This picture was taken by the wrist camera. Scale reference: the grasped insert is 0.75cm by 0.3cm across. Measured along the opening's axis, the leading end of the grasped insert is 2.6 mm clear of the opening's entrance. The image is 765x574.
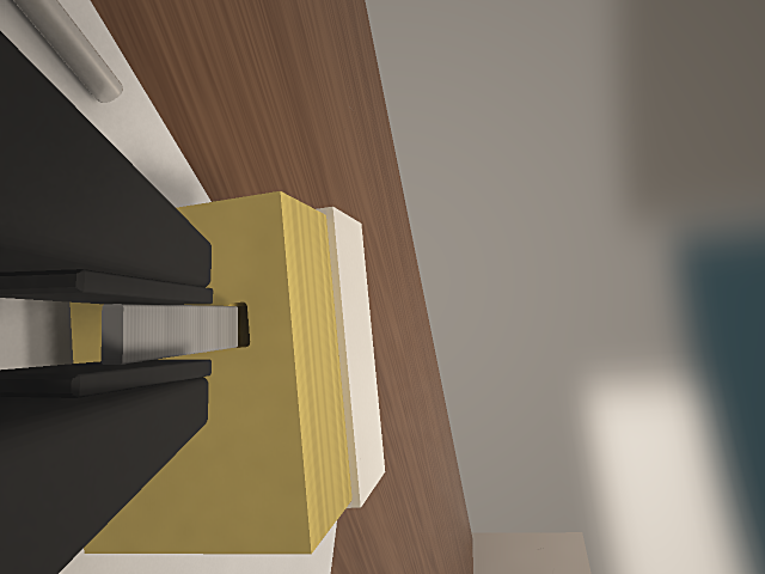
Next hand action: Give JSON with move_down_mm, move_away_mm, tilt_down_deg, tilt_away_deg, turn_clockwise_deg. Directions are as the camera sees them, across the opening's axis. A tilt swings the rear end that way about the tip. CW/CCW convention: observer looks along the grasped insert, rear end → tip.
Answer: {"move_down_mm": -0.2, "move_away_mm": -0.3, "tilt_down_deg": 0, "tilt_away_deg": 2, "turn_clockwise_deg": -5}
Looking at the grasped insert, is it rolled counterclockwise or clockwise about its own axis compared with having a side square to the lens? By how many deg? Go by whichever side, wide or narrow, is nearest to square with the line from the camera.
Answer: 3° clockwise
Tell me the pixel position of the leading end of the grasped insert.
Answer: (230, 326)
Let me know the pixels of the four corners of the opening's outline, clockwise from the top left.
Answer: (227, 303), (246, 301), (250, 346), (231, 348)
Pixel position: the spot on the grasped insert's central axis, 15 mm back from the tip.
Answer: (182, 329)
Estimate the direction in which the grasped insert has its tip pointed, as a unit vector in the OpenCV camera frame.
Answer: [0.19, 0.06, 0.98]
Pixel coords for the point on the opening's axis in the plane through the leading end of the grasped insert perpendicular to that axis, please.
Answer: (231, 325)
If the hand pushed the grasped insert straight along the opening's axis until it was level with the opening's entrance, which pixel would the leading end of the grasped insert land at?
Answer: (237, 326)
